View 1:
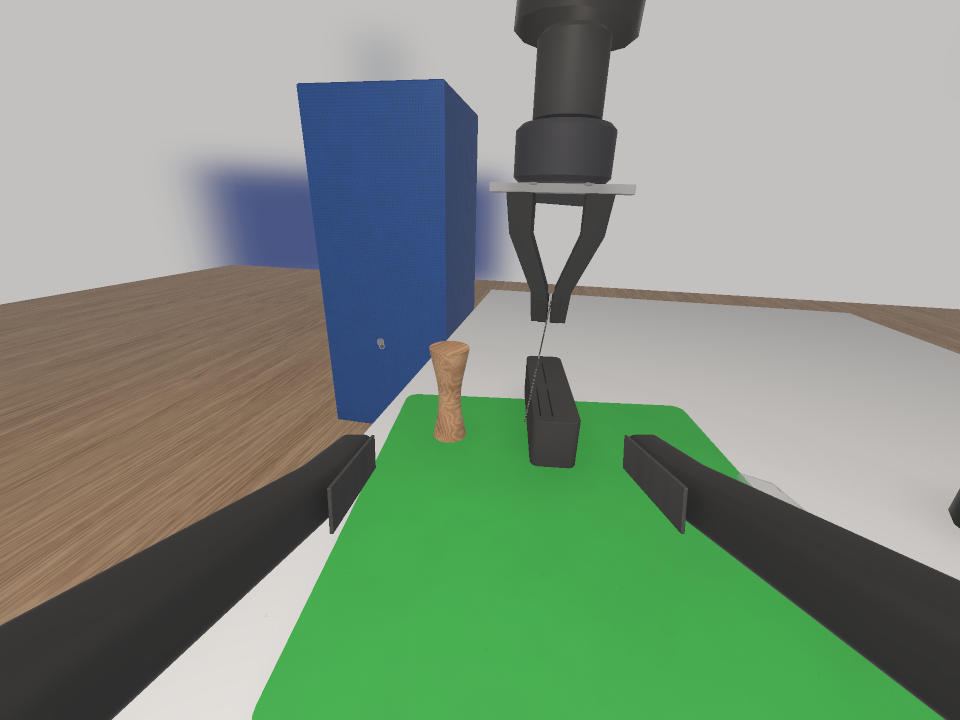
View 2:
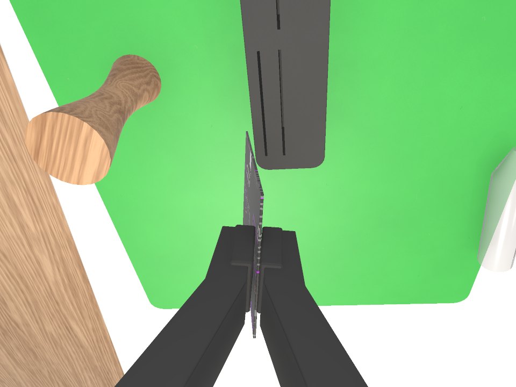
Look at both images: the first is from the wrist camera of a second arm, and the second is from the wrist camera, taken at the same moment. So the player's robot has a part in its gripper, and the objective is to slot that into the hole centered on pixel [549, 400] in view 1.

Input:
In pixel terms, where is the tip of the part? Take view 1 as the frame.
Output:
[526, 413]
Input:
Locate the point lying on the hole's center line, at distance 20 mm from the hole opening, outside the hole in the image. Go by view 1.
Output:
[551, 379]
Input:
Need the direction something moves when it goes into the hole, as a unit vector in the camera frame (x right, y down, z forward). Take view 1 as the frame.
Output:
[-0.03, 0.93, 0.37]
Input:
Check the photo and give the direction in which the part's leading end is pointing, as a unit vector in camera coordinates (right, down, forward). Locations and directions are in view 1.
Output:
[-0.19, 0.97, 0.14]
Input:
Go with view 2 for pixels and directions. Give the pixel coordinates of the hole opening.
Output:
[282, 107]
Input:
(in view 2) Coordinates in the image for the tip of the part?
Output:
[245, 180]
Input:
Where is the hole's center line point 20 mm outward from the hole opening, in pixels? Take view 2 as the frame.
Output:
[282, 125]
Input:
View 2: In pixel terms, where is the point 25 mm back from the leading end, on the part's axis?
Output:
[247, 198]
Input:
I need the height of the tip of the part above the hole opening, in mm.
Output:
7 mm
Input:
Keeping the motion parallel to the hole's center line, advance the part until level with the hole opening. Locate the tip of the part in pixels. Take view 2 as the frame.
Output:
[246, 173]
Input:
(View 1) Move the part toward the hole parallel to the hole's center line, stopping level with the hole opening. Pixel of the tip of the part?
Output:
[525, 421]
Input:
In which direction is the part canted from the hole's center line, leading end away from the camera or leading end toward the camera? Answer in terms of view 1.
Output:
toward
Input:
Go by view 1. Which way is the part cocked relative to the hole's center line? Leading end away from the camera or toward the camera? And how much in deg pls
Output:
toward, 15 deg
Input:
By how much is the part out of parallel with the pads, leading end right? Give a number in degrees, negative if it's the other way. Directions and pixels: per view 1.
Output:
-7
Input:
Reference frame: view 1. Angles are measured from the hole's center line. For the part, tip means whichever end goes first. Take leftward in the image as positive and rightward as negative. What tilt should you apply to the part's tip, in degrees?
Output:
-7°
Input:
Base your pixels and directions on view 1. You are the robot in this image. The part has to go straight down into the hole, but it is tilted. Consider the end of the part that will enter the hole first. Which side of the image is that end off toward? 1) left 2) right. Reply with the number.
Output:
1
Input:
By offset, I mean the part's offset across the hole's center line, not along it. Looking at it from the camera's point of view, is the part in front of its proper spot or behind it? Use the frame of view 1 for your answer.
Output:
front
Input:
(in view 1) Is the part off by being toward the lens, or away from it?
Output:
Toward the lens, 40 mm.
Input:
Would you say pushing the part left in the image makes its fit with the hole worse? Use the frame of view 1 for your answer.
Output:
Yes
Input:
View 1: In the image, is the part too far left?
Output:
Yes
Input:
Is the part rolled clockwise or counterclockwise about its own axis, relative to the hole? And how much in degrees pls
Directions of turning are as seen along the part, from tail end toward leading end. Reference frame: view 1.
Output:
clockwise, 8 deg
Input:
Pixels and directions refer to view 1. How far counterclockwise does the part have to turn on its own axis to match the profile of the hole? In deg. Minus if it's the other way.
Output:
8
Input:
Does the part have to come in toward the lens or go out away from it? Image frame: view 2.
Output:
in
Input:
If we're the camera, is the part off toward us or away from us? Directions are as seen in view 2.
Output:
away from us
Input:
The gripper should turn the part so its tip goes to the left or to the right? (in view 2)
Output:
So the tip goes to the right.
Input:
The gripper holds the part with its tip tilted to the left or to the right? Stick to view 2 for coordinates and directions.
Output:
The tip is tilted to the left.
